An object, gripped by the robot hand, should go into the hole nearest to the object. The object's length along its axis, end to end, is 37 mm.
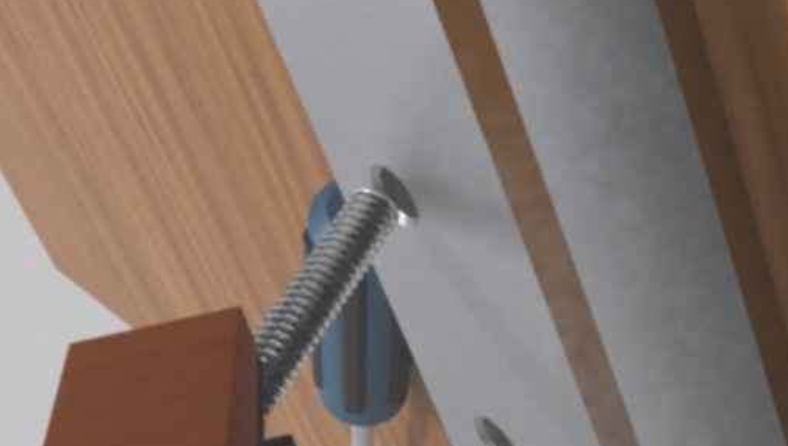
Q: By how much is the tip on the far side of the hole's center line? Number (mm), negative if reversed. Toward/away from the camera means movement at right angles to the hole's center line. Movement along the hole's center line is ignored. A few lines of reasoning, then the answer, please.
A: Tip at [377, 205], hole at [393, 196]
Gap along the axis ≈ 2.4 mm
Pushed straight in, it lands at [394, 193]
Its miss has a component of 2.9 px nearer to the camera
Scale that way ≈ 3.64 px/mm
Offset = 2.9 / 3.64 = 0.8 mm
=> -0.8

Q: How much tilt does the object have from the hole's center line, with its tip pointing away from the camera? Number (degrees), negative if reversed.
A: +8

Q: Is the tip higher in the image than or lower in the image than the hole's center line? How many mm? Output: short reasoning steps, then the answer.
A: Tip at [377, 205], hole at [393, 196]
Gap along the axis ≈ 2.4 mm
Pushed straight in, it lands at [394, 193]
Its miss has a component of 2.4 px toward the top of the picture
Scale that way ≈ 9.34 px/mm
Offset = 2.4 / 9.34 = 0.3 mm
=> Higher, 0.3 mm

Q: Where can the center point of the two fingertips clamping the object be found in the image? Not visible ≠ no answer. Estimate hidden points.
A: [195, 415]

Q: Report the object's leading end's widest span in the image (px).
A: 54 px

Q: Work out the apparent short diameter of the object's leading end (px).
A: 26 px

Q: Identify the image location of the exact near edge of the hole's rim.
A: [403, 189]

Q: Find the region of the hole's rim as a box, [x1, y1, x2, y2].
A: [374, 171, 413, 222]

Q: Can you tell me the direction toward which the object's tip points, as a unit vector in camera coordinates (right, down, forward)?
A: [0.54, -0.72, 0.43]

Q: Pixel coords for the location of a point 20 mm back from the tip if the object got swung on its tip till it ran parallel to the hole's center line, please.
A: [226, 308]

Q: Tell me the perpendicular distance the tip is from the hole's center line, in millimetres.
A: 0.8 mm
